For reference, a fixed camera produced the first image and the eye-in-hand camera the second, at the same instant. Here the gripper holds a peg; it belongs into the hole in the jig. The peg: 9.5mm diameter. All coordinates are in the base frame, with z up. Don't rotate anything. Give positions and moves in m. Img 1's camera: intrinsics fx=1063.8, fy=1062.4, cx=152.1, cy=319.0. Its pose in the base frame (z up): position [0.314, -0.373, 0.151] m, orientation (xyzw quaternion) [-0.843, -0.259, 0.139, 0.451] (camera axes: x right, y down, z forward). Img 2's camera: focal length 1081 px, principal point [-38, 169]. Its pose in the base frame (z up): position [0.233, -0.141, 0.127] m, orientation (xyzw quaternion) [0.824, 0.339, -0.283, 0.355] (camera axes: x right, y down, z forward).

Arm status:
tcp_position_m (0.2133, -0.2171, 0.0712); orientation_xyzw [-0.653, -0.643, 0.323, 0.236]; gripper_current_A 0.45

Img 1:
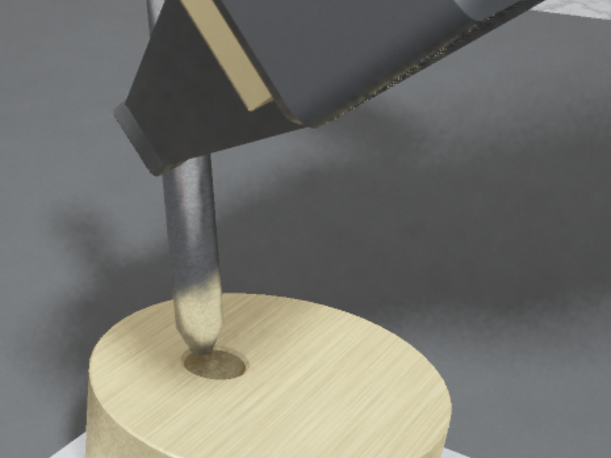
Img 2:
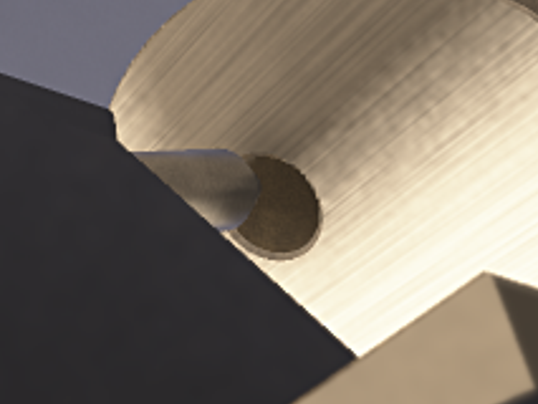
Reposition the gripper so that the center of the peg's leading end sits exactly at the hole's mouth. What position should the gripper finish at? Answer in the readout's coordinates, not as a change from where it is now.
(0.2165, -0.2174, 0.0705)
